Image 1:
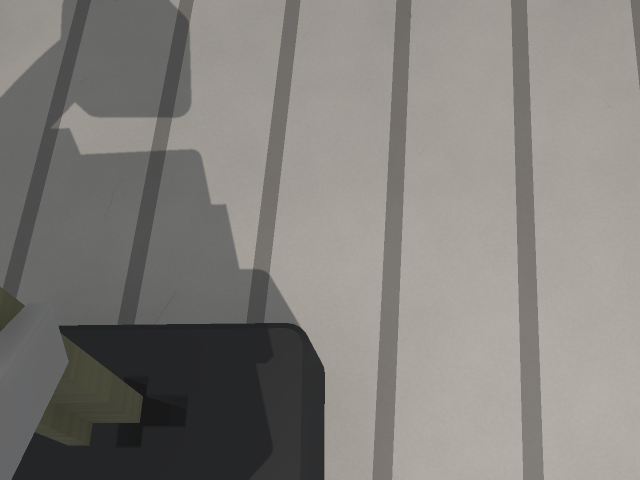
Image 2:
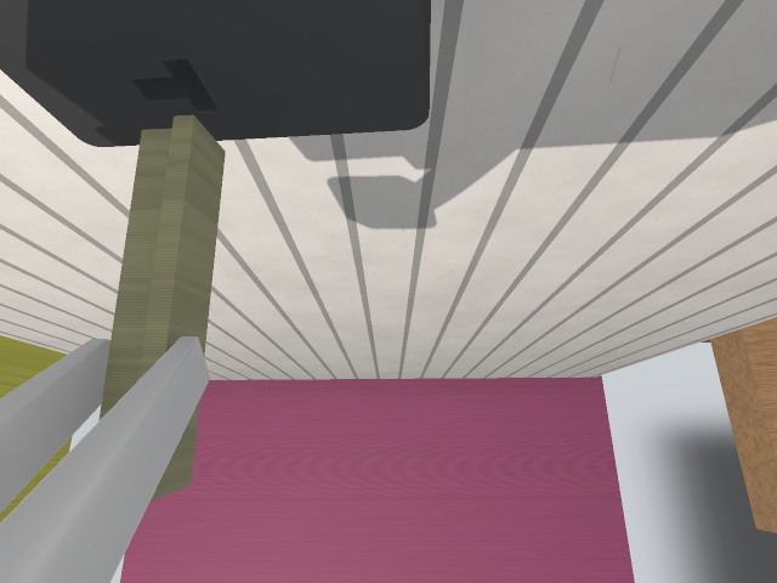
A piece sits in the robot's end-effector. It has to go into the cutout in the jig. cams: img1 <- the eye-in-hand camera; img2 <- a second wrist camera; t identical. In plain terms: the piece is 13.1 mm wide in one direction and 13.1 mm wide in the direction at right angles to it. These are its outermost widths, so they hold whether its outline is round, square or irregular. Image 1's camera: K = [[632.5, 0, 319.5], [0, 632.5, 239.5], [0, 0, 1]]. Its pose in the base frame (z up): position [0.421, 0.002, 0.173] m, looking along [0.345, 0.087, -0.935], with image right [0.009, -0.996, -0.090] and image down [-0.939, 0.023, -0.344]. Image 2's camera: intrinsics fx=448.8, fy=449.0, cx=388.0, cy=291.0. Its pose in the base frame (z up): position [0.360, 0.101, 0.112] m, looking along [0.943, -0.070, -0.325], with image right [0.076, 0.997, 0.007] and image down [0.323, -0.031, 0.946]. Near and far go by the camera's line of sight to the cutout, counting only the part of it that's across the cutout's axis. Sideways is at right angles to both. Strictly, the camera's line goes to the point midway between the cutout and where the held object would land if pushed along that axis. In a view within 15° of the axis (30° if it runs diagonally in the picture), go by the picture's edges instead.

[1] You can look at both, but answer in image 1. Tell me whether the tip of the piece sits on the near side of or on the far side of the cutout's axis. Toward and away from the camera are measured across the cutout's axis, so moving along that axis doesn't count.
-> far side

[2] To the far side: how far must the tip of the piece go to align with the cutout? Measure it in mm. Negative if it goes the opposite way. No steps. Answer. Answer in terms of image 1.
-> -3.9

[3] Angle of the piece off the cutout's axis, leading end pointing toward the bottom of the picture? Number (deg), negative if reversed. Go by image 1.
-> 7

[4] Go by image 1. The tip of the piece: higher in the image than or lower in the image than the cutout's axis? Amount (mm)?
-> lower, 1.9 mm

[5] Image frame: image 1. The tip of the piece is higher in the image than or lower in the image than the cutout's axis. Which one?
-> lower
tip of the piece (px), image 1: [108, 410]
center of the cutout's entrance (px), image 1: [152, 410]
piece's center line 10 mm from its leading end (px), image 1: [88, 398]
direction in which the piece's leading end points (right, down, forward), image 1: [0.05, 0.45, 0.89]
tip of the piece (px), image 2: [180, 133]
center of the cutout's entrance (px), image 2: [171, 89]
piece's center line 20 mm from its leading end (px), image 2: [168, 227]
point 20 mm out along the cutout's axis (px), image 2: [156, 169]
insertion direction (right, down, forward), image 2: [-0.01, -0.95, 0.32]
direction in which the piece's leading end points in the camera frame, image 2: [0.02, -0.98, 0.21]
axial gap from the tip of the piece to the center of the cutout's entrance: 12.4 mm
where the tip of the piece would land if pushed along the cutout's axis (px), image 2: [188, 84]
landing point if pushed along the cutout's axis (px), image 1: [132, 415]

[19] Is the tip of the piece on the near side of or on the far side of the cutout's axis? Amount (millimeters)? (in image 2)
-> near side, 3.2 mm

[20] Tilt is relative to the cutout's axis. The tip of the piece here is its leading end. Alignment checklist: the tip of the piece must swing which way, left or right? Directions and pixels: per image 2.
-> right
